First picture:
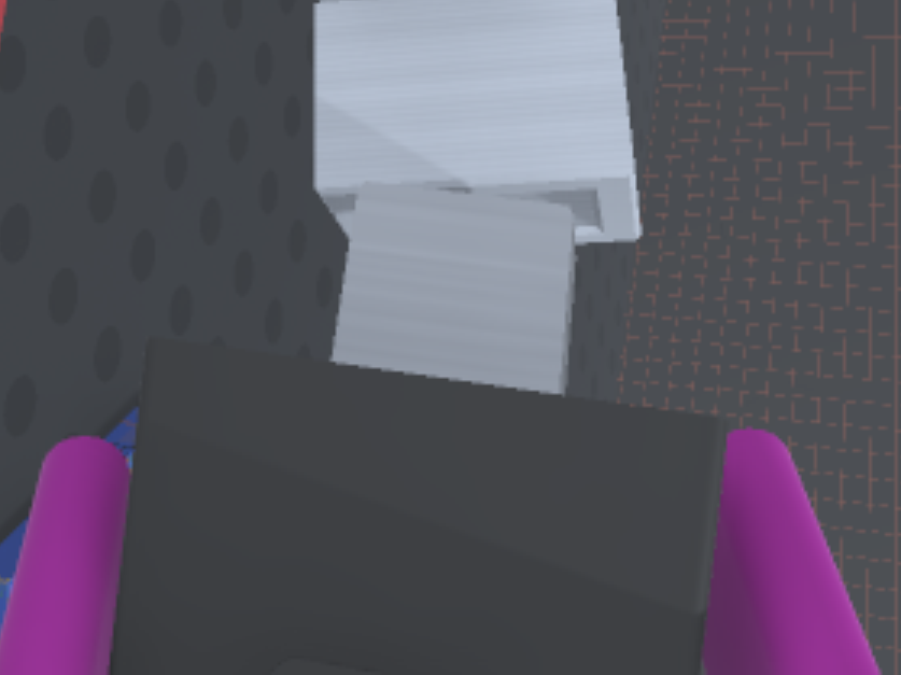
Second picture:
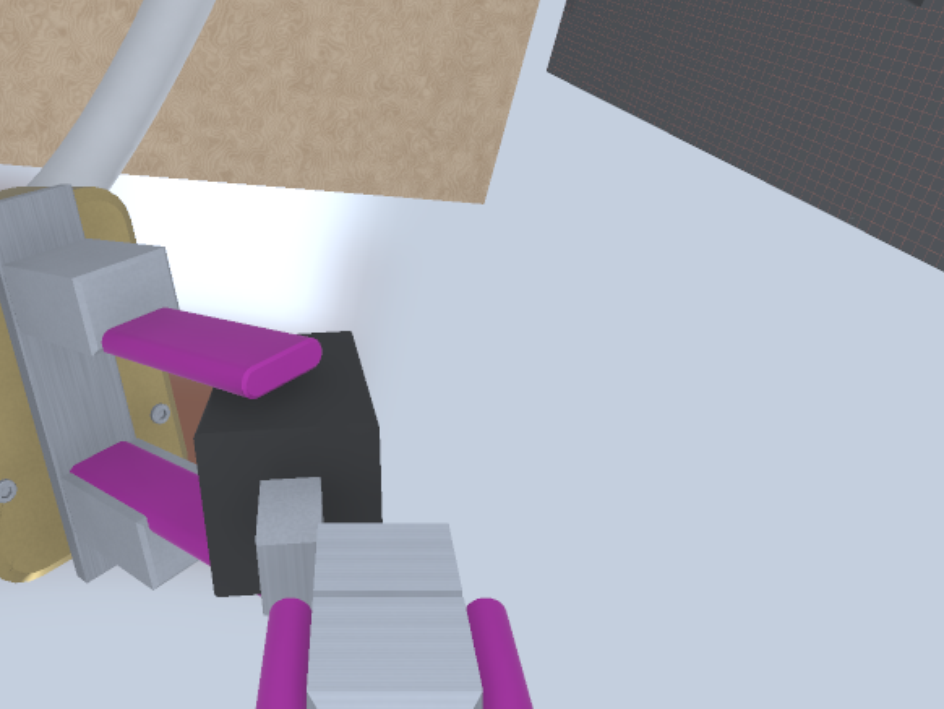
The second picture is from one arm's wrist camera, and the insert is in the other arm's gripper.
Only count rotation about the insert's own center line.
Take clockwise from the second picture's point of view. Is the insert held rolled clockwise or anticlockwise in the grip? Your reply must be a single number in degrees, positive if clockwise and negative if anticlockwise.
8

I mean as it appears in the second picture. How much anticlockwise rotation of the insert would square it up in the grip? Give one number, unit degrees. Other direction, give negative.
8

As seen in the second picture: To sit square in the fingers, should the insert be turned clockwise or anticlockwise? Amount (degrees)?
8° anticlockwise

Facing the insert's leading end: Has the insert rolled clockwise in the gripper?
yes
